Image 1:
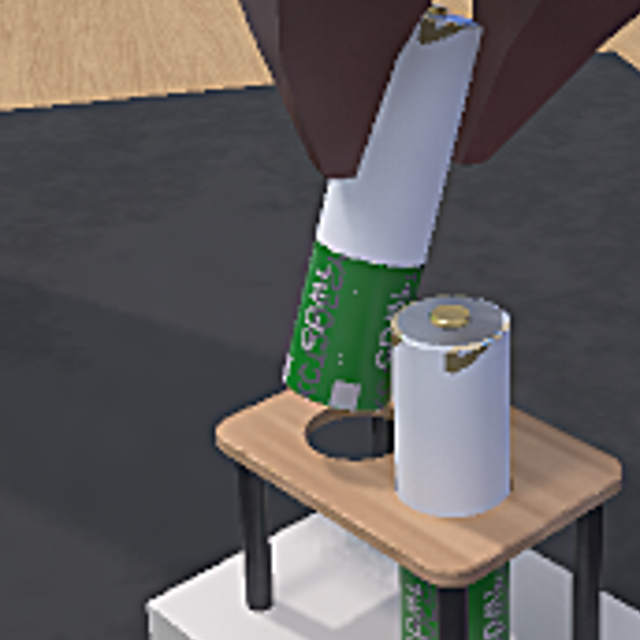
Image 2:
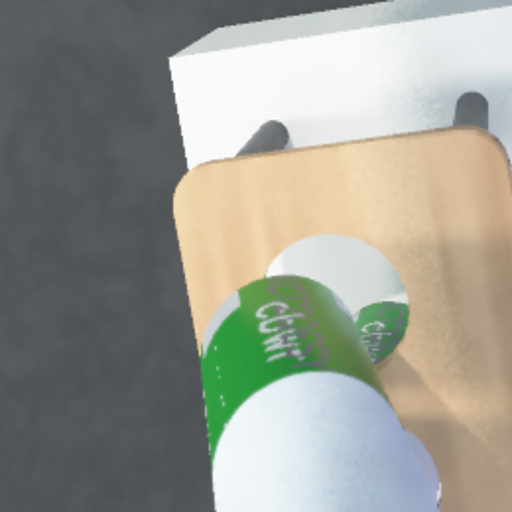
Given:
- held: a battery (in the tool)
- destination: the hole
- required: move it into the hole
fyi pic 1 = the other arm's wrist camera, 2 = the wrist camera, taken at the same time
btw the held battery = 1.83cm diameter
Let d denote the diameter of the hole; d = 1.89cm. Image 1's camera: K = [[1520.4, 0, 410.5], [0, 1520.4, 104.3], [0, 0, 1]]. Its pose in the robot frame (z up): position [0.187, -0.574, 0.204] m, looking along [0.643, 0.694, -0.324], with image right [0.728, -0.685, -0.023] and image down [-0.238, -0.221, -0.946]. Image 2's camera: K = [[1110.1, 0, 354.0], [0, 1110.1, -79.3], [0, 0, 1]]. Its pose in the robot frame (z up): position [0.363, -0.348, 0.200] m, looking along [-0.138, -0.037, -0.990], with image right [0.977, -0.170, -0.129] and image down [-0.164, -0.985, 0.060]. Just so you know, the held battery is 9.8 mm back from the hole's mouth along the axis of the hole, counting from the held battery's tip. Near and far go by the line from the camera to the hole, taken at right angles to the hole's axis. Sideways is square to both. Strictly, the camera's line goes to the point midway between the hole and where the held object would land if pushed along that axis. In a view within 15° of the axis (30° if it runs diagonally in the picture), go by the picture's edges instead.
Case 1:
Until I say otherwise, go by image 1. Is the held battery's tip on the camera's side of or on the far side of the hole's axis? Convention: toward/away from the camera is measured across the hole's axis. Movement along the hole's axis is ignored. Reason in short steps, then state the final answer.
Image 1: tip at (336, 390), hole at (359, 430)
Image 2: tip at (280, 351), hole at (333, 309)
Let g be the gap along the axis, d the offset away from image 1's camera, and s the offset to the right in image 1
s ≈ -3.5 mm
In image 1 it looks 6.6 mm out along the axis: 0.86 g + 0.51 d = 6.6
In image 2 it looks 6.4 mm out along the axis: 0.41 g - 0.9 d + 0.16 s = 6.4
Solving: g = 9.7 mm, d = -3.3 mm
Final answer: Camera's side
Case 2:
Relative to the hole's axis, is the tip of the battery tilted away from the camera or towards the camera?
Towards
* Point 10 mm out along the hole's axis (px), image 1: (357, 378)
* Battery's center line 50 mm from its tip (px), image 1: (406, 101)
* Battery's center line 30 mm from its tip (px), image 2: (319, 497)
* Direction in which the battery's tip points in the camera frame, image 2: [-0.18, -0.05, 0.98]
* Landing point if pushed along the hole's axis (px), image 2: (295, 316)
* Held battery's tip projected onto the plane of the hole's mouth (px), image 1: (338, 442)
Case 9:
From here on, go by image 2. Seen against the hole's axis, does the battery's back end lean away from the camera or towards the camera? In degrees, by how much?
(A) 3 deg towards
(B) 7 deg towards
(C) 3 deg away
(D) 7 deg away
B
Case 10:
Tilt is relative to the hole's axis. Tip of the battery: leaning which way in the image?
Left
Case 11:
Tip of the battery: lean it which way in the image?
Right
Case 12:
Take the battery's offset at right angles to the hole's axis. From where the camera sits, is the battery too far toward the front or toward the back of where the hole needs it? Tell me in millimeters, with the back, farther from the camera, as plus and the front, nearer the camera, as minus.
+2.8 mm
